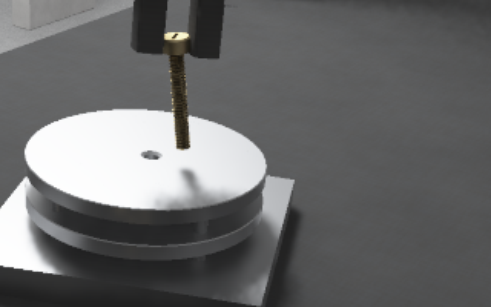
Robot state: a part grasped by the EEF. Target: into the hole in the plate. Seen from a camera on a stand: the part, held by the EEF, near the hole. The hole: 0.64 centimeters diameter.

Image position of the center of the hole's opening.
[151, 155]
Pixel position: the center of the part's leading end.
[183, 147]
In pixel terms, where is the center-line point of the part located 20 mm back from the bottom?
[179, 98]
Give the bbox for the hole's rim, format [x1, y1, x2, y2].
[143, 151, 159, 158]
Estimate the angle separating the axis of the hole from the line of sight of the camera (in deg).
66
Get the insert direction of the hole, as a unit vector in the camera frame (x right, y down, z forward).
[-0.10, 0.86, 0.49]
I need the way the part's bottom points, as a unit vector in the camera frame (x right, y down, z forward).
[0.03, 0.88, 0.48]
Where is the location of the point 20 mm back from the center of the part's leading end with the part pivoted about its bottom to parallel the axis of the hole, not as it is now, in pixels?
[186, 99]
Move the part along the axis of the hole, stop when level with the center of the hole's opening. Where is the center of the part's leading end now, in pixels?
[181, 165]
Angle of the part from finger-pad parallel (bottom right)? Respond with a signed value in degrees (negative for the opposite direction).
+11
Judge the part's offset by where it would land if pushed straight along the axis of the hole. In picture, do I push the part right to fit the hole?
No
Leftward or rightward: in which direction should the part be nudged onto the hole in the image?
Leftward
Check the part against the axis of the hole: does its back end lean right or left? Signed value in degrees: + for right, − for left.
-8
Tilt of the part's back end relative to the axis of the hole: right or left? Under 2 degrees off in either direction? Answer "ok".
left
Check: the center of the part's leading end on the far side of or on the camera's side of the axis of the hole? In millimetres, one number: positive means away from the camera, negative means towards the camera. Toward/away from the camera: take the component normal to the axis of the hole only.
-7
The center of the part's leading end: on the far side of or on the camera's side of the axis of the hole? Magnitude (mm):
7 mm to the camera's side
